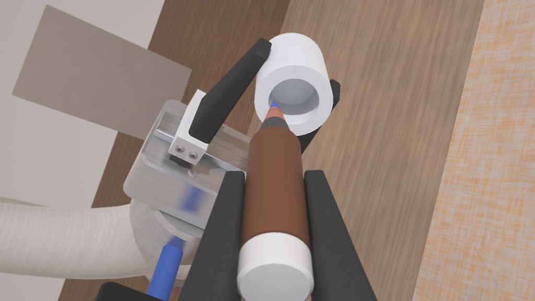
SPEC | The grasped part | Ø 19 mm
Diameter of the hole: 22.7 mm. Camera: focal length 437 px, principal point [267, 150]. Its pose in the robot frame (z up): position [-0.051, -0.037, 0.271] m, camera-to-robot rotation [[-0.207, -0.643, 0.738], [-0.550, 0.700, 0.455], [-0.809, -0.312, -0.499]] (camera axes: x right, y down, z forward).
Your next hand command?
Move the grasped part 8.5 mm right. Then slide it straight in.
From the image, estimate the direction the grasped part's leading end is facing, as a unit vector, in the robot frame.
[0.96, 0.01, -0.27]
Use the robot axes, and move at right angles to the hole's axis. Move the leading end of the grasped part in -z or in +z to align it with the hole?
-z
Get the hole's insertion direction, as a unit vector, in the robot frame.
[0.96, 0.00, -0.26]
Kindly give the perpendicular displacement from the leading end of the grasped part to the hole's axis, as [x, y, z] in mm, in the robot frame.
[-1.9, -4.3, -7.1]
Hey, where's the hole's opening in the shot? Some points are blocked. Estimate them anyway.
[293, 102]
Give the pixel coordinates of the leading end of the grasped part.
[274, 102]
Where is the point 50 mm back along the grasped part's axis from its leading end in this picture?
[274, 166]
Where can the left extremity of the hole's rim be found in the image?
[268, 103]
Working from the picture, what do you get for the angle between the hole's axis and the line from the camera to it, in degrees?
26.4 degrees
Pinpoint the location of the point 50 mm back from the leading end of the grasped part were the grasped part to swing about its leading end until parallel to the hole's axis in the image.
[274, 167]
